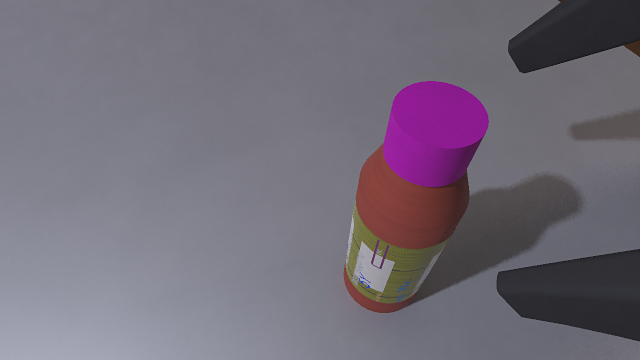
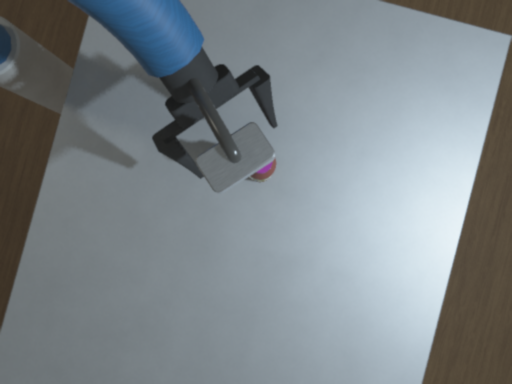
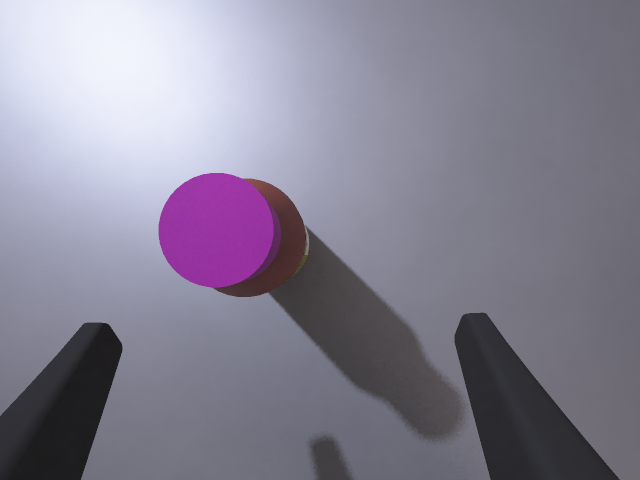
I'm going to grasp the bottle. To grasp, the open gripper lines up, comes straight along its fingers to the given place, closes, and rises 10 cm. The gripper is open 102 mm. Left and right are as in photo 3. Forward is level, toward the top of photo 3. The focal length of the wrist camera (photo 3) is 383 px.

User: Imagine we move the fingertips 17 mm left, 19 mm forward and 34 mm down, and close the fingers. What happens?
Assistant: It's held firmly, and lifts cleanly.

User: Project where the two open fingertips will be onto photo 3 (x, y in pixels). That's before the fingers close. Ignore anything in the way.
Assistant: [120, 268] and [382, 262]

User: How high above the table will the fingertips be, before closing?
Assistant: 64 mm
